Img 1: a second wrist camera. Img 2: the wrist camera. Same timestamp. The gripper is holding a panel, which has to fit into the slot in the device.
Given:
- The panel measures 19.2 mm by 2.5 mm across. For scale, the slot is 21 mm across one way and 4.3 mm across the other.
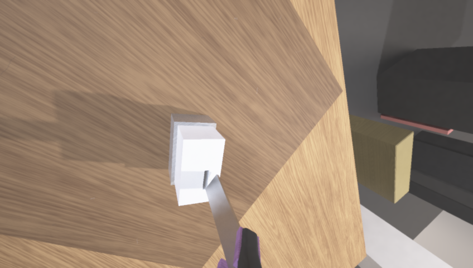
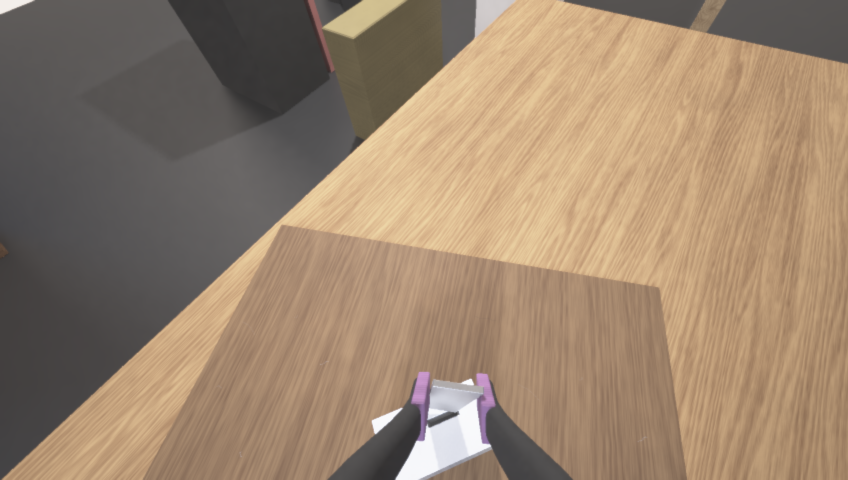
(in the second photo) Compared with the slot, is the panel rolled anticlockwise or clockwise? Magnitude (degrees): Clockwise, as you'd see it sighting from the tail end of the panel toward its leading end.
Clockwise, 28°
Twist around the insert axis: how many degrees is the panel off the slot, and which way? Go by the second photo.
28°, clockwise
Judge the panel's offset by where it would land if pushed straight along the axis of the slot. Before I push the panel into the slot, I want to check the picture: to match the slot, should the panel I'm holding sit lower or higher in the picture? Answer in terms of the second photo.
lower
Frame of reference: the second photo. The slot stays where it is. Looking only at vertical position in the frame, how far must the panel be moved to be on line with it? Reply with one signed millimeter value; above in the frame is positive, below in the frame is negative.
-5 mm
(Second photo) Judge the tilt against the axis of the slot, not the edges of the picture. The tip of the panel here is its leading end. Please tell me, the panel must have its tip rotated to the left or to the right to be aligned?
To the right.
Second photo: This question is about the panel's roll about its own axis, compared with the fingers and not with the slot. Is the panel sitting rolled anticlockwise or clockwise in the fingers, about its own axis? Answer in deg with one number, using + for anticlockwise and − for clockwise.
-5
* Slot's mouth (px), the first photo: [205, 180]
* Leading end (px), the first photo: [211, 181]
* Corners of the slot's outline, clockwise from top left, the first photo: [204, 170], [209, 170], [206, 189], [202, 189]
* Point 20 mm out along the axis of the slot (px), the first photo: [211, 192]
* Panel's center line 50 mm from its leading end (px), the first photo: [227, 224]
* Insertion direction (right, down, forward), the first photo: [-0.40, -0.32, 0.86]
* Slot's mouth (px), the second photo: [443, 417]
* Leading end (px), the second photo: [440, 407]
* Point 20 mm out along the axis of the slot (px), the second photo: [442, 415]
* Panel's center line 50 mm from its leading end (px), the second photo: [447, 399]
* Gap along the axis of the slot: 3 mm
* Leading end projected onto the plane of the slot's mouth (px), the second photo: [440, 408]
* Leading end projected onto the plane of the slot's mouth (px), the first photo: [210, 180]
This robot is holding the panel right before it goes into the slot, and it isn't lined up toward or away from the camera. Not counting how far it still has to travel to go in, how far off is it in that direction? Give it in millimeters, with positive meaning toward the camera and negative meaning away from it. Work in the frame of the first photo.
-3 mm
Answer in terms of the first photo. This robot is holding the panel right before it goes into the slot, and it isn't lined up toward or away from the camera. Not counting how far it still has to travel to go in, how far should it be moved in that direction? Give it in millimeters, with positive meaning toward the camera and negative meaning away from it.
+3 mm
